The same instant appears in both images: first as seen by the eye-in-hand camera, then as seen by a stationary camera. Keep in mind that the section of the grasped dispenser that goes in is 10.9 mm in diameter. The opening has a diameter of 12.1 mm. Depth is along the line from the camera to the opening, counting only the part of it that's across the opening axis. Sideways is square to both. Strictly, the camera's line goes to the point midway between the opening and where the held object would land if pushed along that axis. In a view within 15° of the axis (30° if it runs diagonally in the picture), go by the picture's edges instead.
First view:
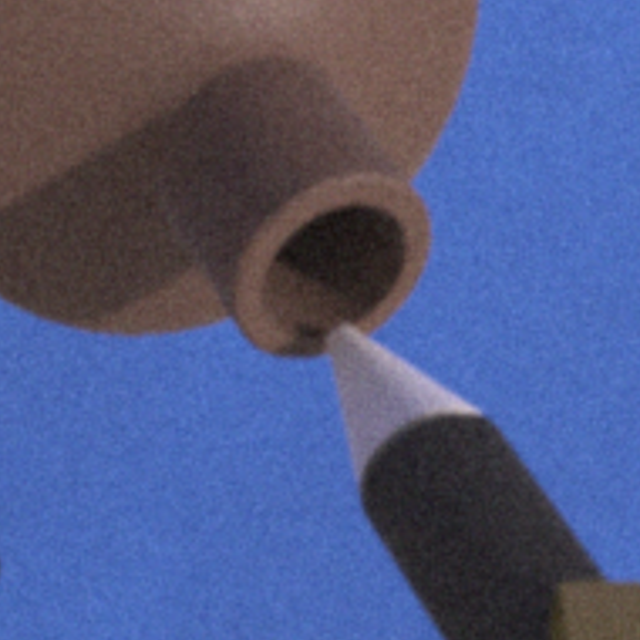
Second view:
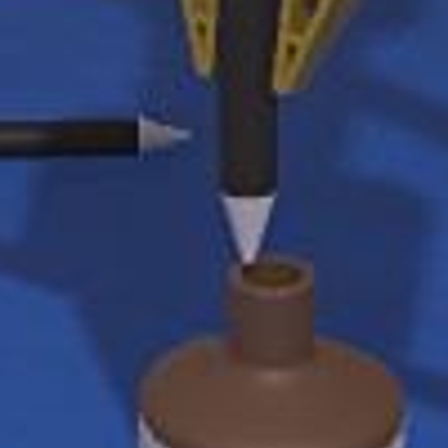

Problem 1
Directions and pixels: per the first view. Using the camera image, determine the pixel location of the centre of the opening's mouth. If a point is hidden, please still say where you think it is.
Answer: (334, 273)

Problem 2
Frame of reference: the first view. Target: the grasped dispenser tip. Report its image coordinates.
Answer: (340, 336)

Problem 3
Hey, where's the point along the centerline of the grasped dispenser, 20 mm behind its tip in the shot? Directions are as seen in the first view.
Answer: (454, 507)

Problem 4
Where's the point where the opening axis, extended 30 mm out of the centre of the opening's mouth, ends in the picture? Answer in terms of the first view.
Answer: (518, 539)

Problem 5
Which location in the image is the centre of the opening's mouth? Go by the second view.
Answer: (271, 273)

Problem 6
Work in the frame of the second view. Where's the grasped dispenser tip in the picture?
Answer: (248, 261)

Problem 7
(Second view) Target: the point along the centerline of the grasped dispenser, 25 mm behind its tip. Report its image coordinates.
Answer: (248, 143)

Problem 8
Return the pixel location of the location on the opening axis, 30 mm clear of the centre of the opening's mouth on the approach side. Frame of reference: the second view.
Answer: (271, 132)

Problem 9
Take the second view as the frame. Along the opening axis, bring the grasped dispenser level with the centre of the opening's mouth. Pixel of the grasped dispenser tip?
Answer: (248, 267)

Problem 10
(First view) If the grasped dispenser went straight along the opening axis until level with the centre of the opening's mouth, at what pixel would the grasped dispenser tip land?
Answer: (332, 325)

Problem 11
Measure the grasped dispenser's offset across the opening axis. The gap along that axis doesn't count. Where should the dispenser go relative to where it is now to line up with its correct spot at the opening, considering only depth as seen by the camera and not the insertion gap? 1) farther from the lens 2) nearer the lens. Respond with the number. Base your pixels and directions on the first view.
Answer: 2

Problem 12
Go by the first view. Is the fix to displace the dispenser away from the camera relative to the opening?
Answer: No

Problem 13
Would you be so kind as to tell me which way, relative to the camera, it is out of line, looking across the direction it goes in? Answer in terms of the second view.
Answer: Away from the camera

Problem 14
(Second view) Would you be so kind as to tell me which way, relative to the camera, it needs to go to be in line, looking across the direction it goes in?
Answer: Toward the camera
